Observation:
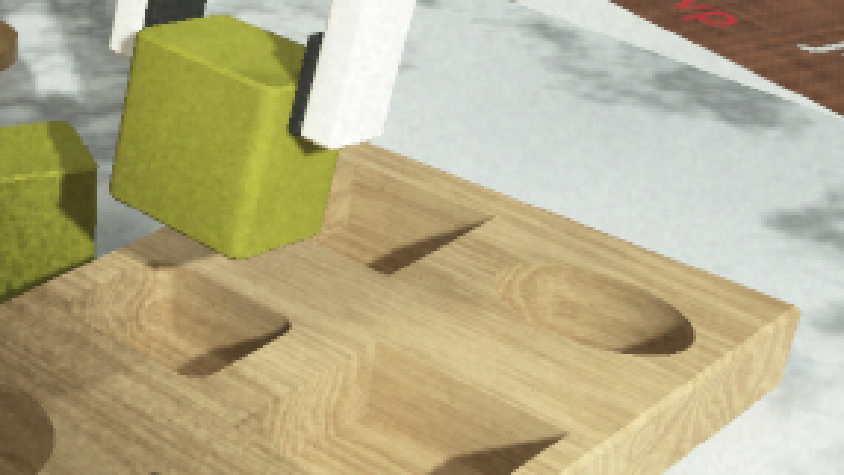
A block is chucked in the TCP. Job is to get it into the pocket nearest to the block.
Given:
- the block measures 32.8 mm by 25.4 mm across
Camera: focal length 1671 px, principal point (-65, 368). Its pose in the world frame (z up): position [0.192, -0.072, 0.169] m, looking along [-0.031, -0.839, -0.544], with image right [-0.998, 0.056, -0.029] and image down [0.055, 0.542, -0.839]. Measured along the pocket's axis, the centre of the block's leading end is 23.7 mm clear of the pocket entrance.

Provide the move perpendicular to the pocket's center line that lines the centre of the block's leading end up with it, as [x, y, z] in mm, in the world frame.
[4.6, -4.0, 0.0]
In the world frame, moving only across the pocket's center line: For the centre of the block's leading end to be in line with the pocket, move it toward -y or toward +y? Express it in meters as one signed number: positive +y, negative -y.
-0.004
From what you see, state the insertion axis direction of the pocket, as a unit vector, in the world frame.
[0.00, 0.00, -1.00]
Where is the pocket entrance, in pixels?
(177, 315)
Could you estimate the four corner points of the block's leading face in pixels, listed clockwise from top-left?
(106, 194), (192, 171), (320, 234), (234, 261)
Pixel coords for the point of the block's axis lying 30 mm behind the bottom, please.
(245, 57)
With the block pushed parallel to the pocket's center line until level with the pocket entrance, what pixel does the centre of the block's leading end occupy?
(204, 324)
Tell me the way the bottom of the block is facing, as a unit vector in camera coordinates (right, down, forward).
[-0.11, 0.86, 0.49]
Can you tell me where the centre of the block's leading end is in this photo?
(212, 214)
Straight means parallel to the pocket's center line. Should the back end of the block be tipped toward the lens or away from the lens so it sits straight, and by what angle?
Toward the lens, 5°
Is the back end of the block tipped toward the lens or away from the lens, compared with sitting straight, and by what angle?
Away from the lens, 5°
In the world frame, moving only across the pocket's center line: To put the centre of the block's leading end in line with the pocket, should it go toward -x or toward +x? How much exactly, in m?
+x, 0.005 m
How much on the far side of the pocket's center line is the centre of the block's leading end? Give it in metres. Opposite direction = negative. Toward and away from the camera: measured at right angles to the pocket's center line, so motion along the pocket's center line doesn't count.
-0.003
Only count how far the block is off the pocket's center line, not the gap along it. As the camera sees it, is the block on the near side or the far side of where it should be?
the near side
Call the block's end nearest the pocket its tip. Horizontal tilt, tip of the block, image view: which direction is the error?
Left
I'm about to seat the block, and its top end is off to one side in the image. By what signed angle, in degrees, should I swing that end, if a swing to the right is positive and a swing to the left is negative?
-7°
